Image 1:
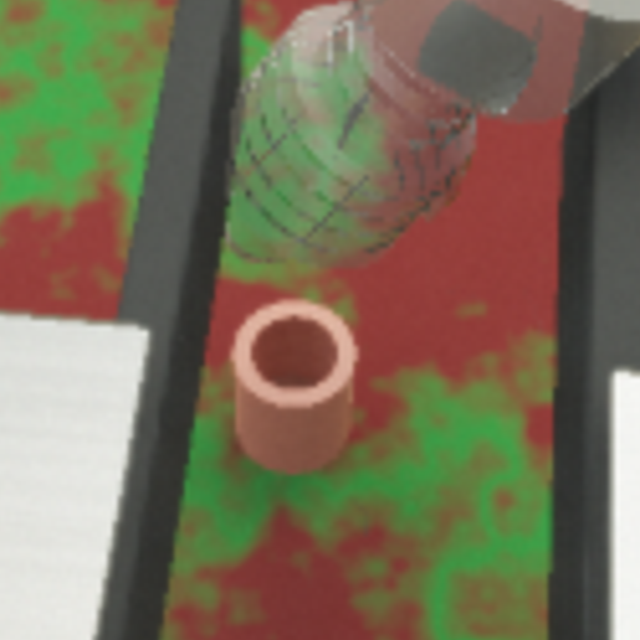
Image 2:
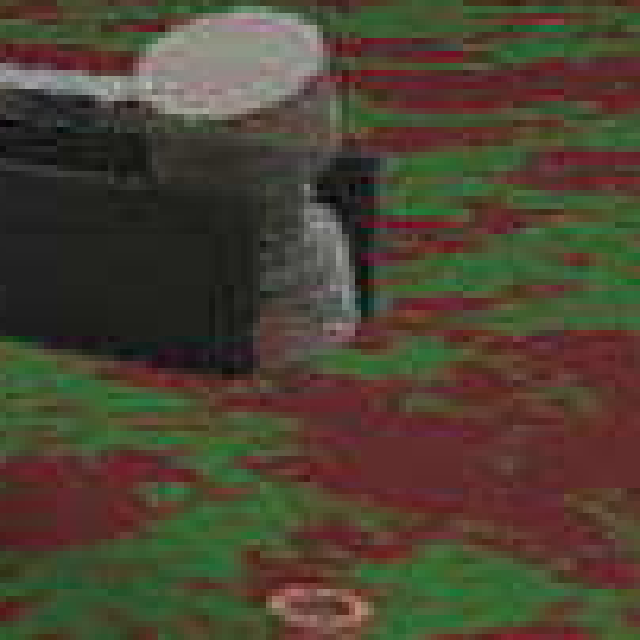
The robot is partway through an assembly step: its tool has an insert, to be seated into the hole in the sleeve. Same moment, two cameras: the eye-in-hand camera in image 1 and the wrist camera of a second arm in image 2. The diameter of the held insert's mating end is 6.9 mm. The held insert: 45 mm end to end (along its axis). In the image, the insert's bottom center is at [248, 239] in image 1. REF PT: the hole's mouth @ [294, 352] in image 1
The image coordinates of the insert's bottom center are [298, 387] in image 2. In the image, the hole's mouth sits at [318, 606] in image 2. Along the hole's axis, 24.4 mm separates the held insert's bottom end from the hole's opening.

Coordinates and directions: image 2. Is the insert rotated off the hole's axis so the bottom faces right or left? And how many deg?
10° right
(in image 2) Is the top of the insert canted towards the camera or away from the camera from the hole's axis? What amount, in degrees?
25° towards
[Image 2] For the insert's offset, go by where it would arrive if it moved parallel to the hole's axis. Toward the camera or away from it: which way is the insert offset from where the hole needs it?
Away
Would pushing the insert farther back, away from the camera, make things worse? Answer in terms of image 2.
Yes
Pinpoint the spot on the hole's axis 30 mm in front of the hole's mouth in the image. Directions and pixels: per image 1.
[299, 148]
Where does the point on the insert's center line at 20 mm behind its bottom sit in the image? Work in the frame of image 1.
[373, 104]
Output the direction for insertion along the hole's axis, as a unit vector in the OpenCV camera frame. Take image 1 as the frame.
[-0.05, 0.61, 0.79]
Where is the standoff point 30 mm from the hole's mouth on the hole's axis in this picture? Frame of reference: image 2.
[328, 353]
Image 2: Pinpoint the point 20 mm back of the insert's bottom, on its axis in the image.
[269, 251]
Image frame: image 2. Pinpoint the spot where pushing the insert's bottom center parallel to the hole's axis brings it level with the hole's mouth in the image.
[291, 587]
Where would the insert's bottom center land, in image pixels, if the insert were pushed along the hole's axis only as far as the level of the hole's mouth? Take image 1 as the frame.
[249, 397]
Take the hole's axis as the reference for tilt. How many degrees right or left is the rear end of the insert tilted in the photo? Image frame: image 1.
27° right.
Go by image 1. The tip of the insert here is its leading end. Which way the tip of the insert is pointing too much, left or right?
It points too much to the left.
